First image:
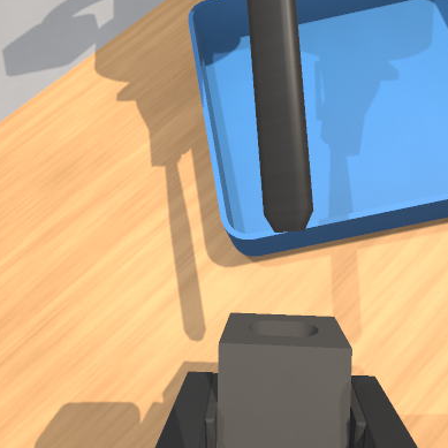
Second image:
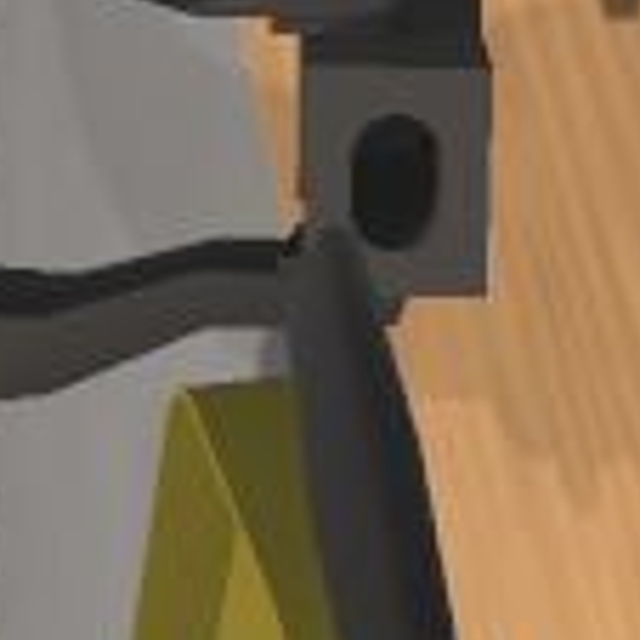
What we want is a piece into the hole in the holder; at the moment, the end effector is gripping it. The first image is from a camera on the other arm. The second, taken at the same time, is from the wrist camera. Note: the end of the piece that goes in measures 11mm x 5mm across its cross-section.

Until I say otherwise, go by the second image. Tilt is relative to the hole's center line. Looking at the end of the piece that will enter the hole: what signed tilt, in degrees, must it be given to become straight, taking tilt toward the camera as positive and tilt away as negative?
6°
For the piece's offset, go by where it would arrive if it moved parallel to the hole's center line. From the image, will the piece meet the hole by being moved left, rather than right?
No
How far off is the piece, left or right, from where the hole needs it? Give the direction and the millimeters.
8.6 mm left
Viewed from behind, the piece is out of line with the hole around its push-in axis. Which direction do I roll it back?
Counterclockwise
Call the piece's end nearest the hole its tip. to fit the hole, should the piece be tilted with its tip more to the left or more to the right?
right
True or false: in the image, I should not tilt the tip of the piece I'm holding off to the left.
True
